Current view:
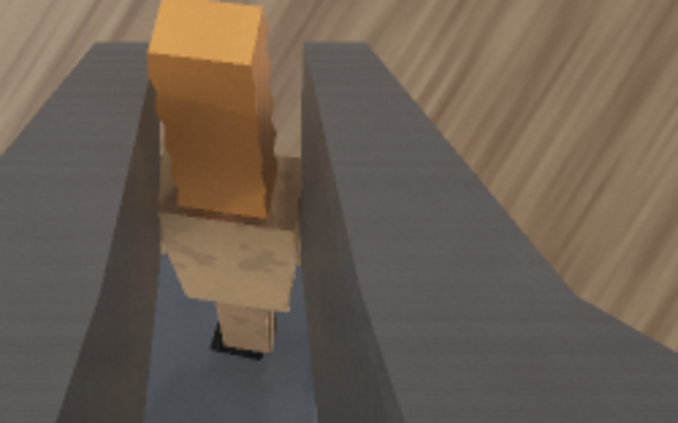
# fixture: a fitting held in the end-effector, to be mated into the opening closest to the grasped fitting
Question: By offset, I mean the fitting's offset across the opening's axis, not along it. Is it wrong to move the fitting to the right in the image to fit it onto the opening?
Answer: Yes

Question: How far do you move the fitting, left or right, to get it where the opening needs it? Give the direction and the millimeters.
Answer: 1.1 mm left

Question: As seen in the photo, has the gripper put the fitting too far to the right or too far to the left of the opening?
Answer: It has put it too far to the right.

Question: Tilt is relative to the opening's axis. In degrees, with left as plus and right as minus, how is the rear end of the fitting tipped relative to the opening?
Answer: +3°

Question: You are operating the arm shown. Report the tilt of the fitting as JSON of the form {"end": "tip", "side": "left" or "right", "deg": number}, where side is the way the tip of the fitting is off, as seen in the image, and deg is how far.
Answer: {"end": "tip", "side": "right", "deg": 3}

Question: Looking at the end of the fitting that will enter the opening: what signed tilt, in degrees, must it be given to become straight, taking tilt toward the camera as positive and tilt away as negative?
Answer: 11°

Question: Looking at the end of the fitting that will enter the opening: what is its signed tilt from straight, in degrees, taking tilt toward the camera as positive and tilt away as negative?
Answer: -11°

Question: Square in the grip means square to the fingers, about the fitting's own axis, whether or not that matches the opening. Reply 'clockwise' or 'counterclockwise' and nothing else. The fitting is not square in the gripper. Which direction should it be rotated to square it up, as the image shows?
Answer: counterclockwise

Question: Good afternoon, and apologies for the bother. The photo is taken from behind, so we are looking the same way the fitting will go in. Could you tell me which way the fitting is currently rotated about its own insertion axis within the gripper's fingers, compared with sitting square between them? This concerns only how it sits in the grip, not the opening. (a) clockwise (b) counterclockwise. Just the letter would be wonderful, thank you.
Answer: a

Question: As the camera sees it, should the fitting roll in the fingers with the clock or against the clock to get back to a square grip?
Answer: against the clock
